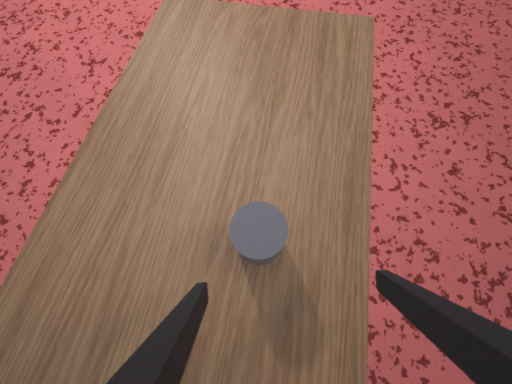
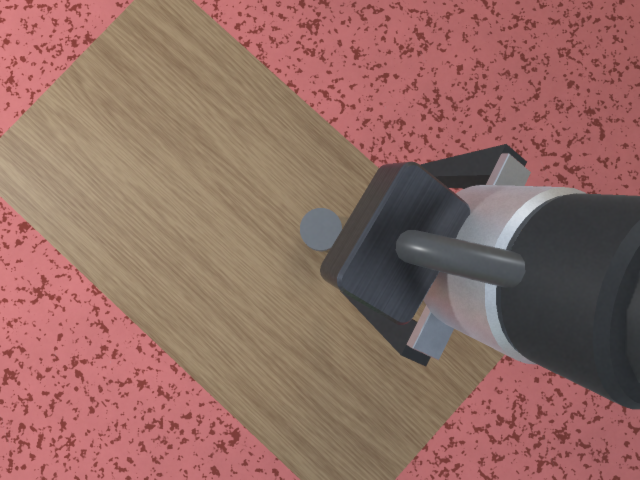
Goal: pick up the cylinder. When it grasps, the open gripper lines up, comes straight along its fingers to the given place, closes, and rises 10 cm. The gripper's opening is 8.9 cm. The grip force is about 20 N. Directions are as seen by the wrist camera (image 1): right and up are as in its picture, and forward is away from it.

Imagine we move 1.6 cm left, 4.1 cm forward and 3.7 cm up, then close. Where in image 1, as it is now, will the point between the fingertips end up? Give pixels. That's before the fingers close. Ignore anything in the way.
(260, 208)

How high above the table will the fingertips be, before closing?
1.8 cm

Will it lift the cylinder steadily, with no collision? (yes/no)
yes

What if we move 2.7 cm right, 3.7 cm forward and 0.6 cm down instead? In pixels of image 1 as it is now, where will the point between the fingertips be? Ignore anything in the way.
(323, 272)

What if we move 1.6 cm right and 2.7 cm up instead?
(322, 233)

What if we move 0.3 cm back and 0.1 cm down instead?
(292, 289)

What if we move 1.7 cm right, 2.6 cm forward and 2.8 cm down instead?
(312, 312)

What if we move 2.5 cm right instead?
(339, 285)

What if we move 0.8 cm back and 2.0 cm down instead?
(294, 332)

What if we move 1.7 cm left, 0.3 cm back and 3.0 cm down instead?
(260, 345)
